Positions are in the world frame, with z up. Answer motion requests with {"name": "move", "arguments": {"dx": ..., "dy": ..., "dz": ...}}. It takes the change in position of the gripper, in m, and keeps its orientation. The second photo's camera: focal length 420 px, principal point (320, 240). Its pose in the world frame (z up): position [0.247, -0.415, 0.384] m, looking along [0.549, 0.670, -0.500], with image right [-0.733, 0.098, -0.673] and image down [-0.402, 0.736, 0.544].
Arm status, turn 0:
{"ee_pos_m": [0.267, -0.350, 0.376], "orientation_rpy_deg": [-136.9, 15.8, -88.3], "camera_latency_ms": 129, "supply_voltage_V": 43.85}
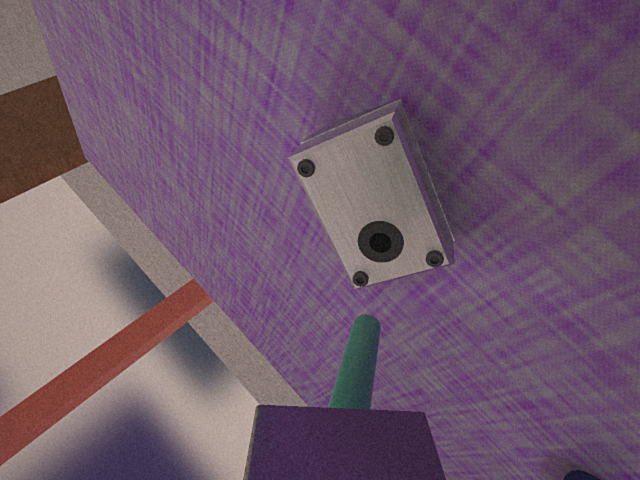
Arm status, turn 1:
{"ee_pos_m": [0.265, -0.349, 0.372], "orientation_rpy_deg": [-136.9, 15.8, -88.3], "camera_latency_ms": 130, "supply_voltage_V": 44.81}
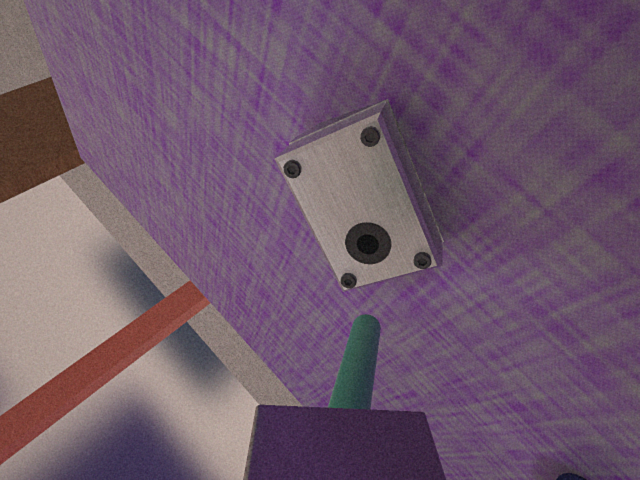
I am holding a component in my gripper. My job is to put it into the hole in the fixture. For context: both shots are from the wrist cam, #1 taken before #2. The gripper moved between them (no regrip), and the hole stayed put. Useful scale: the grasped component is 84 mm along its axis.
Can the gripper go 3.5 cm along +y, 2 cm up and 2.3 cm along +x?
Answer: {"name": "move", "arguments": {"dx": 0.023, "dy": 0.035, "dz": 0.020}}
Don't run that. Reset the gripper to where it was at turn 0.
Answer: {"name": "move", "arguments": {"dx": 0.002, "dy": -0.001, "dz": 0.004}}
